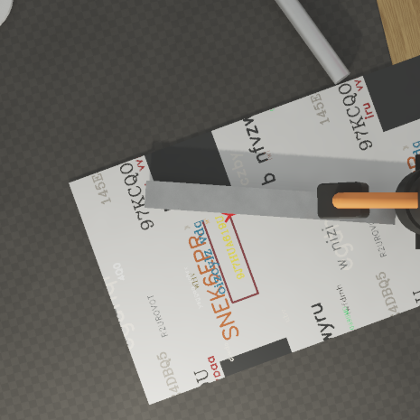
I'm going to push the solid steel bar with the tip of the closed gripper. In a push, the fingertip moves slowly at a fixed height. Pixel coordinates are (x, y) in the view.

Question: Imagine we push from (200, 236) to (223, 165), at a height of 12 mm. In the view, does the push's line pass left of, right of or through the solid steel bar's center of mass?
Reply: Left of it

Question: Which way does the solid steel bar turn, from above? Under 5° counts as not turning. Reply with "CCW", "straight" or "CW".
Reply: CW
